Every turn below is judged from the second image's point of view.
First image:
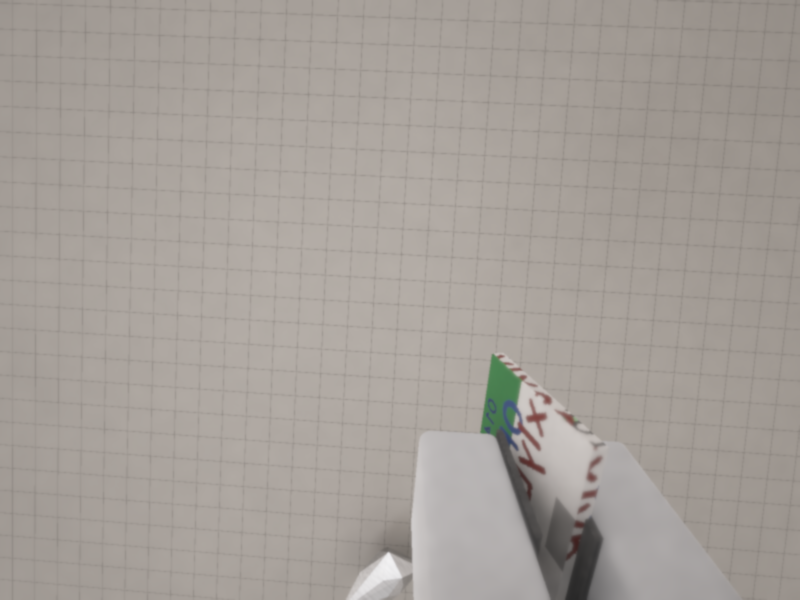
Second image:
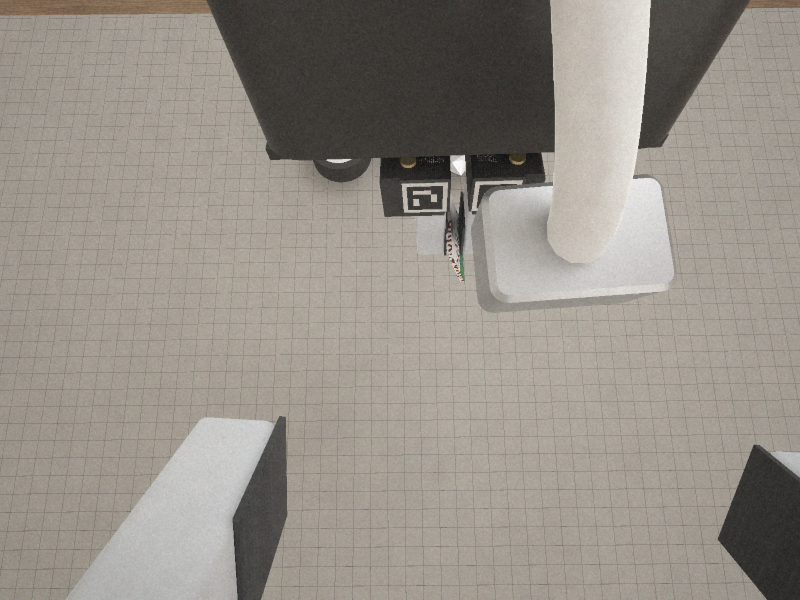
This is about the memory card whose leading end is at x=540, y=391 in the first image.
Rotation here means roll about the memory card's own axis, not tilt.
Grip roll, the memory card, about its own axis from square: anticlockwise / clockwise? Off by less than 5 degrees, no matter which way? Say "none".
anticlockwise
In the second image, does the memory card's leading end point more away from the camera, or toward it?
toward
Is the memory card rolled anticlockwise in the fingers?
yes
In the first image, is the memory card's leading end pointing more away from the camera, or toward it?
toward
